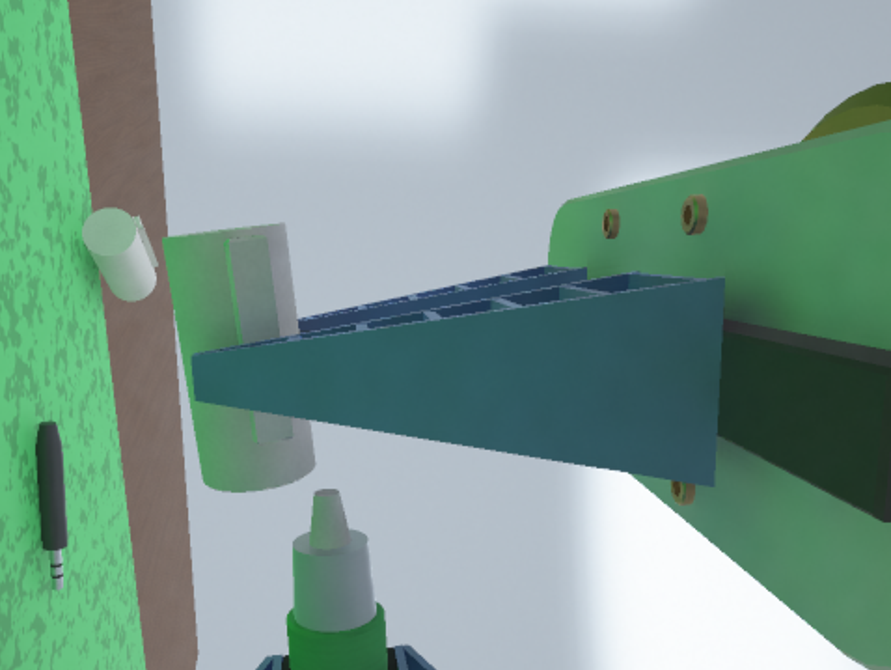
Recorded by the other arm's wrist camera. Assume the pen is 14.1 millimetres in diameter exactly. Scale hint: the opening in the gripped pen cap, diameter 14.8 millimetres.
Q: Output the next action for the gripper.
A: Tilt the gripped pen cap's tail end 3° right and 3° to the far side, pivoting on its leading end. Move the gripped pen cap 10.7 mm right and 1.1 mm to the near side. Then slide it straight on.

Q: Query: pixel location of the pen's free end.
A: [326, 492]

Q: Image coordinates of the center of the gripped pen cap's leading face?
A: [259, 472]

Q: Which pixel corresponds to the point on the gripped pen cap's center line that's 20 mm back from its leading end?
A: [242, 352]

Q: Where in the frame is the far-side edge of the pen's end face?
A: [325, 488]

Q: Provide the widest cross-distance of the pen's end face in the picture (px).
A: 25

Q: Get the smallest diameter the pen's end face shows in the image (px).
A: 8

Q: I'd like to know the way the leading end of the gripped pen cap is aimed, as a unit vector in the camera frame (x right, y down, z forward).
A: [0.11, 0.96, 0.27]

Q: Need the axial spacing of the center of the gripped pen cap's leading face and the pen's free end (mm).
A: 4.2

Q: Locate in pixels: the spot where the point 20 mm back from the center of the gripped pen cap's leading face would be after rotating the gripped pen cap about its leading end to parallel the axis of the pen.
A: [248, 350]

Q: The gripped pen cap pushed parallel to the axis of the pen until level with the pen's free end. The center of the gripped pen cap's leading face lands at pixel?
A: [261, 496]
